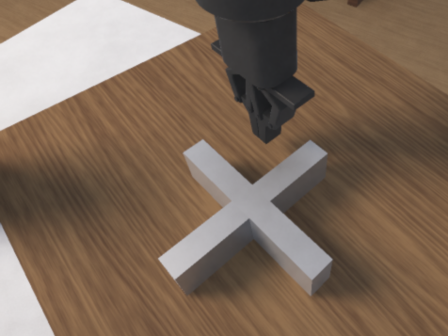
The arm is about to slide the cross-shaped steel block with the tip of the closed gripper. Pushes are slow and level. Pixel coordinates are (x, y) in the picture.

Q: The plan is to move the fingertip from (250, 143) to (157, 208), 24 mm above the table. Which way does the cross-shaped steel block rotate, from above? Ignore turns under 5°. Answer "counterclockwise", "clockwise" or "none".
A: counterclockwise

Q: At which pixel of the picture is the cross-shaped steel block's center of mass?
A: (253, 212)
